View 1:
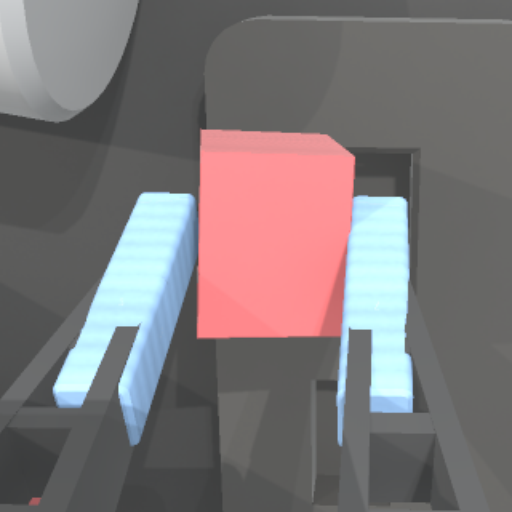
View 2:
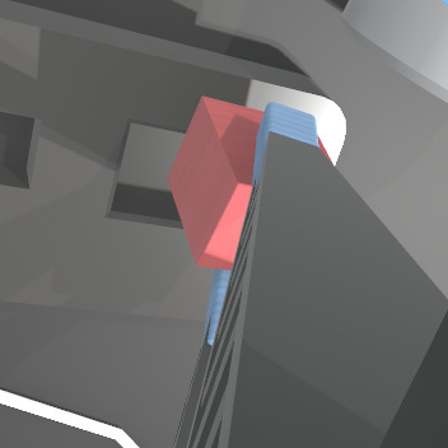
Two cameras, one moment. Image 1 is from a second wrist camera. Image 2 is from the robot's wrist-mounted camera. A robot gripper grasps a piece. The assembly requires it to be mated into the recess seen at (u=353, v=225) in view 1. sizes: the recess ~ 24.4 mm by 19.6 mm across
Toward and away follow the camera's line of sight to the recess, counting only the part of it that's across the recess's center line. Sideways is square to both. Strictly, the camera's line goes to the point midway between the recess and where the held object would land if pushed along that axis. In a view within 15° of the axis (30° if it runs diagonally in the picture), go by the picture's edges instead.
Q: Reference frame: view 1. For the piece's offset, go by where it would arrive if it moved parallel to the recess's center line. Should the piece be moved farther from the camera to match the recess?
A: Yes
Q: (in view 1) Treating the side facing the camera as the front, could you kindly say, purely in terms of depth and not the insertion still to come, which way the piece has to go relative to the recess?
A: Toward the back
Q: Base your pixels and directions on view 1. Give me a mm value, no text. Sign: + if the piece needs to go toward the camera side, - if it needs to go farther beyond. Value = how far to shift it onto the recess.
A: -2
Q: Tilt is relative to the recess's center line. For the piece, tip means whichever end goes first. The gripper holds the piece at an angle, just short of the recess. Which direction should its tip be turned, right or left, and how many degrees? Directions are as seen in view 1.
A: Right, 10 degrees
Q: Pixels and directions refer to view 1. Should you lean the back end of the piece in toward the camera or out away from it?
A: away
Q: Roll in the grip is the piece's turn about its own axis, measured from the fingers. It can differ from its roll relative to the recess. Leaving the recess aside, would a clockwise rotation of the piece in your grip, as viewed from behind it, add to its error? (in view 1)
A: Yes
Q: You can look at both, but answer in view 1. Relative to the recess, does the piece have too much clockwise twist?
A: Yes.
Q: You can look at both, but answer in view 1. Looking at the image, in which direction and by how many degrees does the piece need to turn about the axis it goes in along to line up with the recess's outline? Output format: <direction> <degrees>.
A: counterclockwise 3
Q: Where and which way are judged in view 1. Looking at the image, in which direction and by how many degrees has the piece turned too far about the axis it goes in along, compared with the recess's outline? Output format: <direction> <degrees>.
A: clockwise 3
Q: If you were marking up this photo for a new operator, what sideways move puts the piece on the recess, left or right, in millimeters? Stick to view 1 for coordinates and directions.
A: Right, 15 mm
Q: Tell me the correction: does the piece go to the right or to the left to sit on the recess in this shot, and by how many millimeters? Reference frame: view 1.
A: To the right, 15 millimeters
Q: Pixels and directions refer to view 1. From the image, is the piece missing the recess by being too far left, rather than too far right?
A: Yes
